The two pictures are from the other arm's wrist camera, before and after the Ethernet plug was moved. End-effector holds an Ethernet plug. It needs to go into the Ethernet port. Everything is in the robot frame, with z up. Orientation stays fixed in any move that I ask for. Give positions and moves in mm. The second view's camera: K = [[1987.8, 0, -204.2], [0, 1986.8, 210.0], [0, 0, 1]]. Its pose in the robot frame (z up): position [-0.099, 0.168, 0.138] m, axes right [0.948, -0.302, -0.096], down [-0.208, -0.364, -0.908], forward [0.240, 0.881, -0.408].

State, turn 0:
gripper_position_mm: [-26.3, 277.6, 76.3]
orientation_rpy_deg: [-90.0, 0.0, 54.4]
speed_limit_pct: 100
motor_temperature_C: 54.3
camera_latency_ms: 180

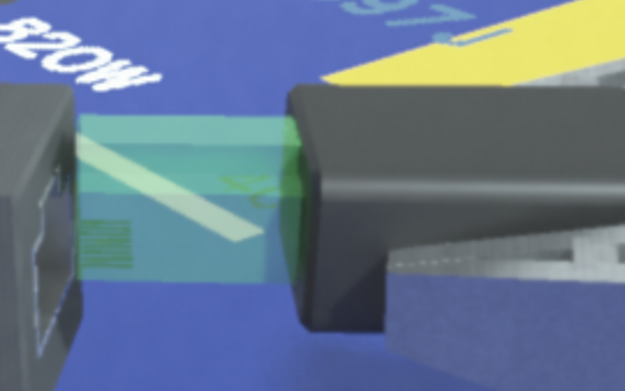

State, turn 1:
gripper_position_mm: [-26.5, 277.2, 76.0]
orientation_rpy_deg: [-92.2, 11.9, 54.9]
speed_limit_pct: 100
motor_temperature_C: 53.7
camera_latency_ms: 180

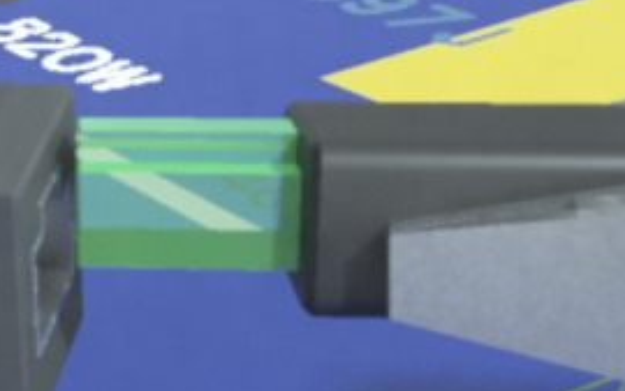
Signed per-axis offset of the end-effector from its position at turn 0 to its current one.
[-0.2, -0.4, -0.3]
